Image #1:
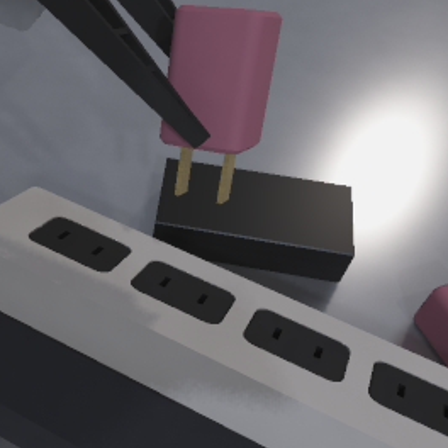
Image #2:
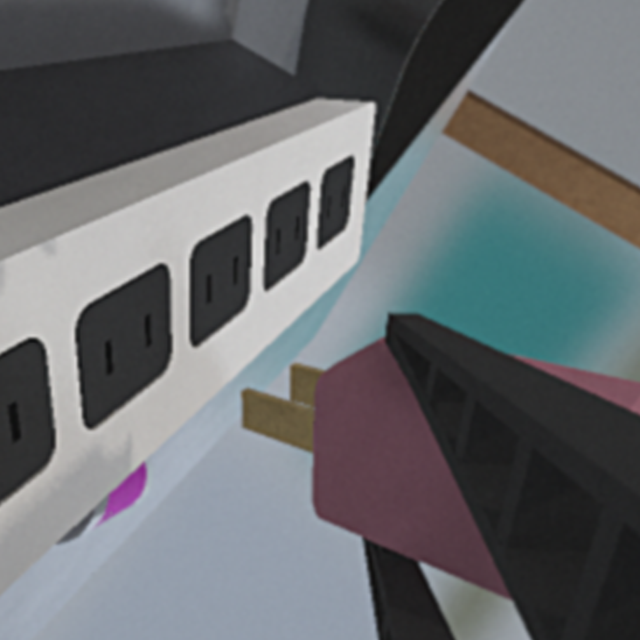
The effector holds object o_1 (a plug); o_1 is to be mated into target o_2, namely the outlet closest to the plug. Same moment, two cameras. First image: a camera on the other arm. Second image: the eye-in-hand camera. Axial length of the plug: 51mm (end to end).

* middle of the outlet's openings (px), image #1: (183, 290)
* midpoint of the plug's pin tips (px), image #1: (201, 198)
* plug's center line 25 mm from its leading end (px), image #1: (214, 109)
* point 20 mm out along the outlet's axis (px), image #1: (205, 234)
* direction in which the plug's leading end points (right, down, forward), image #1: [-0.07, 0.92, 0.39]
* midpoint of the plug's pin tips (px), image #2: (267, 393)
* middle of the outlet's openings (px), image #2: (129, 343)
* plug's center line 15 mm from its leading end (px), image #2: (350, 419)
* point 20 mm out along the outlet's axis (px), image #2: (226, 368)
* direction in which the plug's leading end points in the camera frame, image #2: [-0.74, -0.22, 0.63]
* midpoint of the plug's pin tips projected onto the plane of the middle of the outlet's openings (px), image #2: (113, 352)
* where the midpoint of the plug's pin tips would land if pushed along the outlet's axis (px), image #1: (169, 283)
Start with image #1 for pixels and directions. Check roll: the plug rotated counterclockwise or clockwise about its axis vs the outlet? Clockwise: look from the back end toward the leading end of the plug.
clockwise
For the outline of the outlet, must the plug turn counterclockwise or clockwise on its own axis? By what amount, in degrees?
3.5° counterclockwise
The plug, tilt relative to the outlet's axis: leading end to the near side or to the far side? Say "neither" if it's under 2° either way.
near side
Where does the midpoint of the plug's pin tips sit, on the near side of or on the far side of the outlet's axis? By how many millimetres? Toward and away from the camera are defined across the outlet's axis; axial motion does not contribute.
1.3 mm to the far side
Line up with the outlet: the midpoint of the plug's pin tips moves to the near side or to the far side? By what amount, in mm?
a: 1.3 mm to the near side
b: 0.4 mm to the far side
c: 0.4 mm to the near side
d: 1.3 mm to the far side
a
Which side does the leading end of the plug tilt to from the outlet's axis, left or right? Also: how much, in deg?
11.4° right
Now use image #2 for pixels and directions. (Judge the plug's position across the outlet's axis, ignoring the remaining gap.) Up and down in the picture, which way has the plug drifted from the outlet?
Down
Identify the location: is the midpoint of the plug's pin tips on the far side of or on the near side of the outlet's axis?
near side
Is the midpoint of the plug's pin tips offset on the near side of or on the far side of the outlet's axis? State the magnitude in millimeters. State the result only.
4.5 mm to the near side
